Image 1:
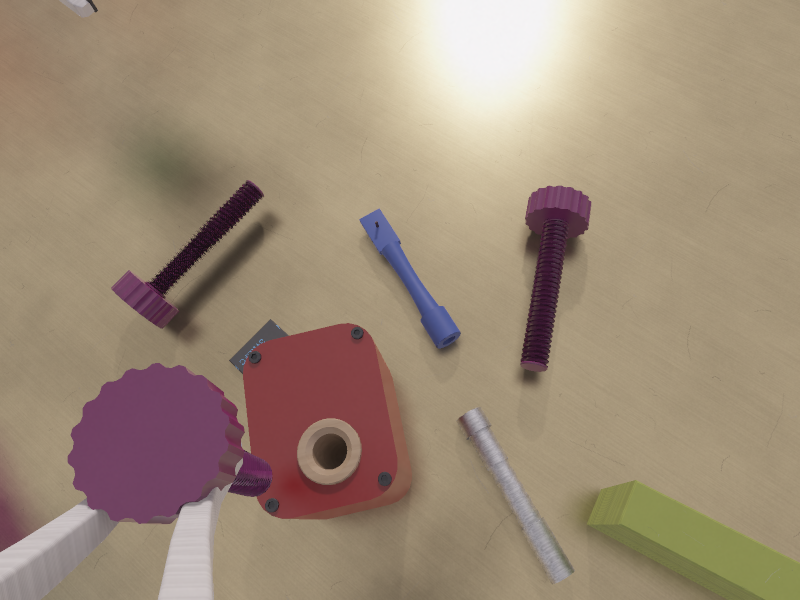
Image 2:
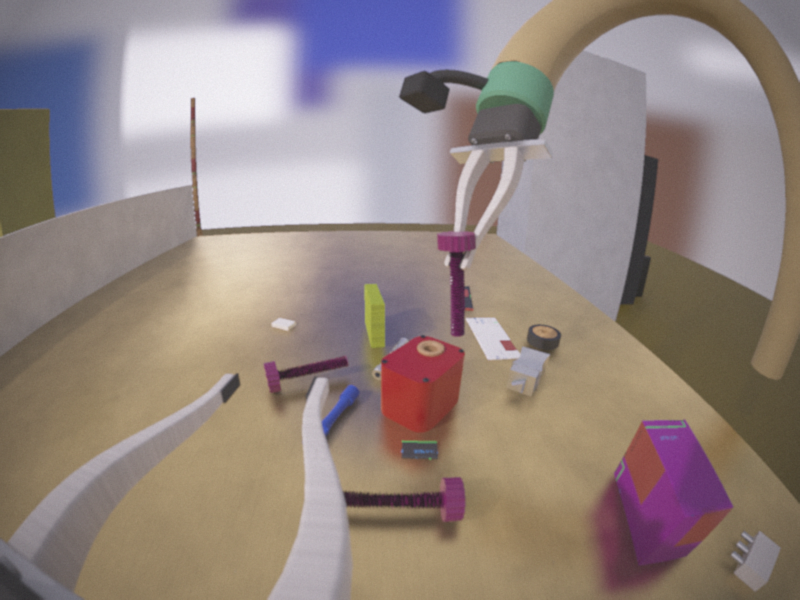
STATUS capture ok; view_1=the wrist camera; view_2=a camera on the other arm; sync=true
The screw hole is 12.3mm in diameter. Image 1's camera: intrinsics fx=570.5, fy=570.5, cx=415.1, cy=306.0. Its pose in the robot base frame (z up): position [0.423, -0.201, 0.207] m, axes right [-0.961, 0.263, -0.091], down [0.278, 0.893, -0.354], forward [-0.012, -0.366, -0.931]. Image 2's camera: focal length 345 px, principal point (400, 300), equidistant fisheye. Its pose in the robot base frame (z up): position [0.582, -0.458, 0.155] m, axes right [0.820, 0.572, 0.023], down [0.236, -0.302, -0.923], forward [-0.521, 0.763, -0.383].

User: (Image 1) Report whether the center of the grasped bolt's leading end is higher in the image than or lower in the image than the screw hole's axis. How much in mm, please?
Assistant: 15 mm lower

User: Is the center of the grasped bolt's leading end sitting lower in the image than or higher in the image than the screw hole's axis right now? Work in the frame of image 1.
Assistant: lower

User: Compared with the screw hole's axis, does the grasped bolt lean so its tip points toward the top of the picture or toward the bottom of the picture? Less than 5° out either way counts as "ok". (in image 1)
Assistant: ok

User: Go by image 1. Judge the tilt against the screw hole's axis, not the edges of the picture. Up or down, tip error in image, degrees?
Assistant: Down 3°

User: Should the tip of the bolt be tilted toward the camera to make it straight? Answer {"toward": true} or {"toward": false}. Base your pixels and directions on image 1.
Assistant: {"toward": true}

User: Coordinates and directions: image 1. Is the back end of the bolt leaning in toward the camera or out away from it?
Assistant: toward

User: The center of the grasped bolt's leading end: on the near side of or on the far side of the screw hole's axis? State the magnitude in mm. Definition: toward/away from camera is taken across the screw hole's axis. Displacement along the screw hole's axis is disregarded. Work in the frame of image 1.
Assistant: 15 mm to the far side

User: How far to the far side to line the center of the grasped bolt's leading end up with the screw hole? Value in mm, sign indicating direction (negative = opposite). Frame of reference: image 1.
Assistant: -15
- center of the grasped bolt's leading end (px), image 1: (254, 477)
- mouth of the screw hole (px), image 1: (328, 450)
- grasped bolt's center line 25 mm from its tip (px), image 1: (232, 469)
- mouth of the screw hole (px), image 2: (430, 346)
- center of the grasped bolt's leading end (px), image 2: (457, 334)
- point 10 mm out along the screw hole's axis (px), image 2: (431, 336)
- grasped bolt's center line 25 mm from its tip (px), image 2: (457, 304)
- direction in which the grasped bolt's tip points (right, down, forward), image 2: [0.06, 0.95, 0.30]
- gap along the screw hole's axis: 17 mm
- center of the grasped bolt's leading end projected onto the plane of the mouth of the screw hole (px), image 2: (455, 352)
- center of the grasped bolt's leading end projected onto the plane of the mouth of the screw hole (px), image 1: (271, 481)

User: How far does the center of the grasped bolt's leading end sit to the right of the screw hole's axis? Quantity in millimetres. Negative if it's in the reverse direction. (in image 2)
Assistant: +21
